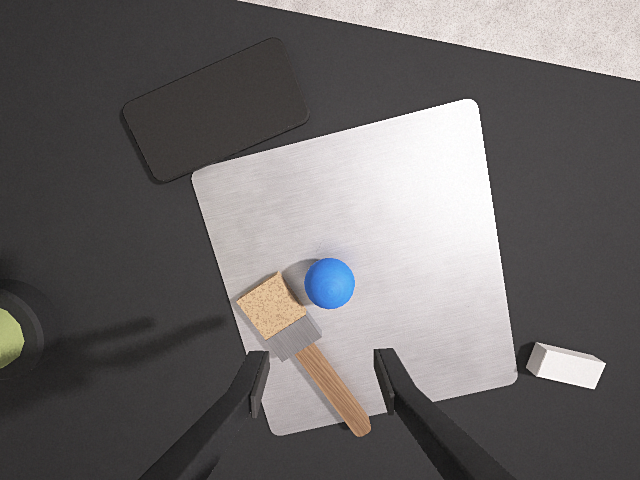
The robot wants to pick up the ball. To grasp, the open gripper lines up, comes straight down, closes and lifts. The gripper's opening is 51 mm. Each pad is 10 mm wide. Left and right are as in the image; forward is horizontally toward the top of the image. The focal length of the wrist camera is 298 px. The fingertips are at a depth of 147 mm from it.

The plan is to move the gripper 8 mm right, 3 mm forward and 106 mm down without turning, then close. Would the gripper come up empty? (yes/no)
no
